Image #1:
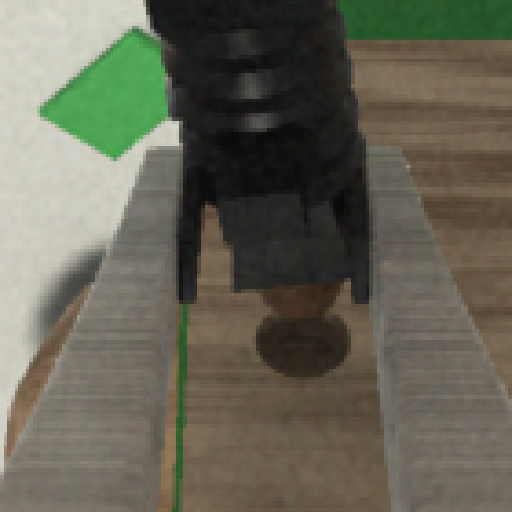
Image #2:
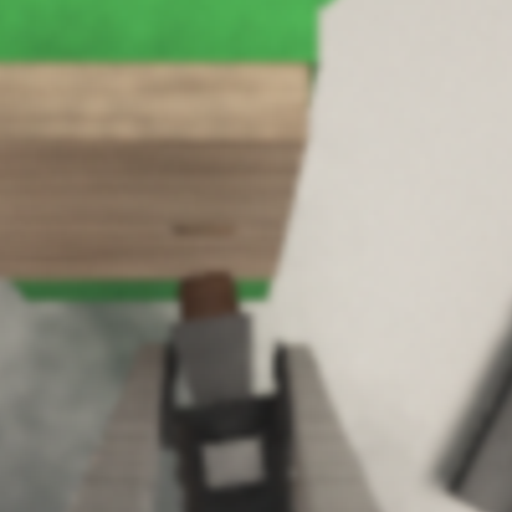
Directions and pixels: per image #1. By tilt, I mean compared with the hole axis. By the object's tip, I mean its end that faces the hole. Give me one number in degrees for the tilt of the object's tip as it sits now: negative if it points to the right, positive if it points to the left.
-9°
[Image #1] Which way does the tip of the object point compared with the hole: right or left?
Right
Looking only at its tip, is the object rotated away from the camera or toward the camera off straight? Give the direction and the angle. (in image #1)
Toward the camera, 6°
